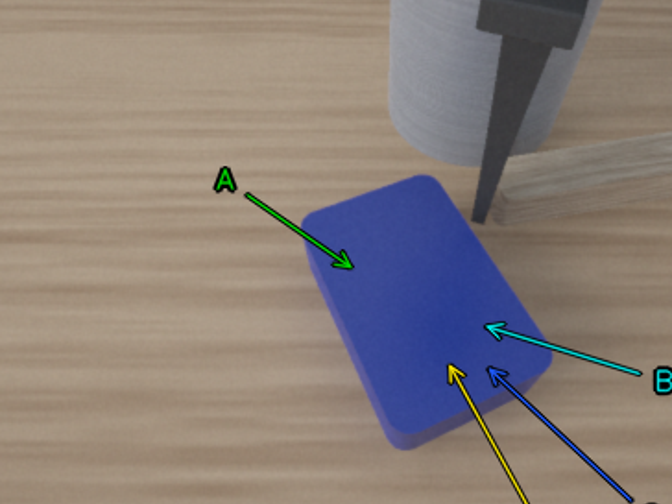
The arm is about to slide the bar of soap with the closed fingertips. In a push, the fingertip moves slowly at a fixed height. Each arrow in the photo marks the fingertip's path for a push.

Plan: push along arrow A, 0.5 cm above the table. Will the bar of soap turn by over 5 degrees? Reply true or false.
false
